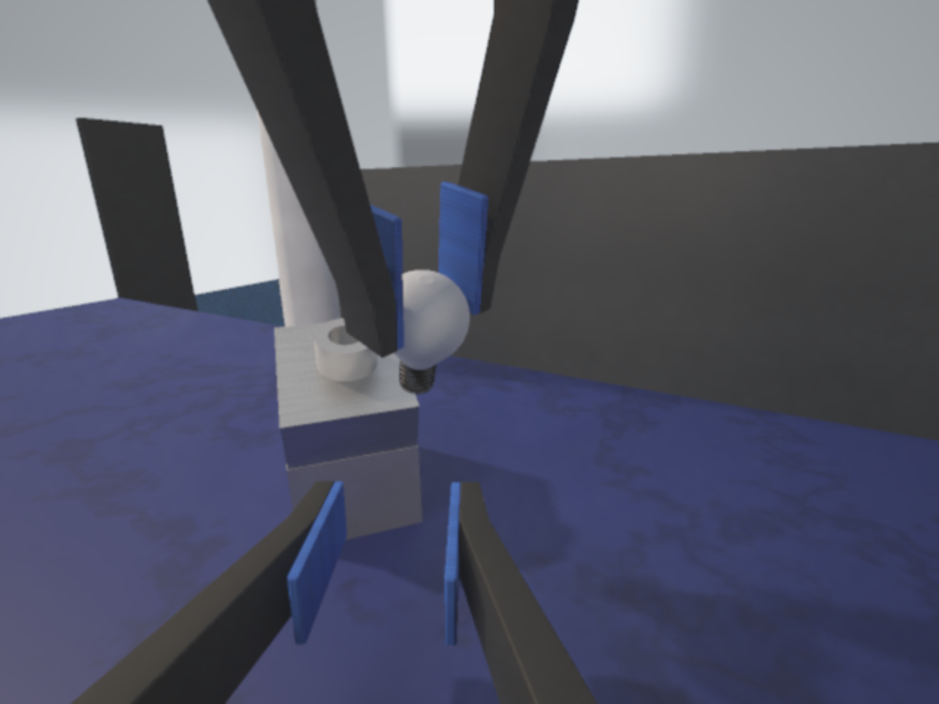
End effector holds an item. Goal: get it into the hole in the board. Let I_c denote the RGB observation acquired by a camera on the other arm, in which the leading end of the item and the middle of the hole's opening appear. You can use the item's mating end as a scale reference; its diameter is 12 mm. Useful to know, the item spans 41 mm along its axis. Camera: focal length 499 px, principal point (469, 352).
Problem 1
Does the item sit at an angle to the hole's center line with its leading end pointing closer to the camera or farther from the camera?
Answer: farther
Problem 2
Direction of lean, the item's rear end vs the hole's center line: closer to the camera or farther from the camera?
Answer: closer
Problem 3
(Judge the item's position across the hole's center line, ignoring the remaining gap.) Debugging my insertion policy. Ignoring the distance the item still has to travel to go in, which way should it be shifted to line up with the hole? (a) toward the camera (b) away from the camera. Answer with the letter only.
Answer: b
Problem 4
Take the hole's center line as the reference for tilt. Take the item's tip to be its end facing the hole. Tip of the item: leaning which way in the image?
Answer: Left
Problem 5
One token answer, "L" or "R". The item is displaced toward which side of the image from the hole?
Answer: R
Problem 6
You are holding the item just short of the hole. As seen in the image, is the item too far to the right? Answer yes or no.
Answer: Yes
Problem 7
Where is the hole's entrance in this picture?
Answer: (345, 334)
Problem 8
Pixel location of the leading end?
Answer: (416, 381)
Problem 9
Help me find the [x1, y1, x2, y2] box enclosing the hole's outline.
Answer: [327, 325, 363, 345]
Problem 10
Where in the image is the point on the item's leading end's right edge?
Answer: (433, 381)
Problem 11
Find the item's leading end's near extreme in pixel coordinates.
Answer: (417, 394)
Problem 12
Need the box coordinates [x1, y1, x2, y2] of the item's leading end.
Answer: [399, 369, 433, 394]
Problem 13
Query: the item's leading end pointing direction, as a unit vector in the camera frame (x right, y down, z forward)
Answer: [-0.14, 0.72, 0.68]
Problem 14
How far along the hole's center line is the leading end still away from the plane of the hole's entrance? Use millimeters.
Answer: 2 mm
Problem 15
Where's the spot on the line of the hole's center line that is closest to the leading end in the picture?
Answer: (345, 329)
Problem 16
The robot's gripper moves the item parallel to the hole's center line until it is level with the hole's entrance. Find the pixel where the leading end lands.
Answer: (416, 387)
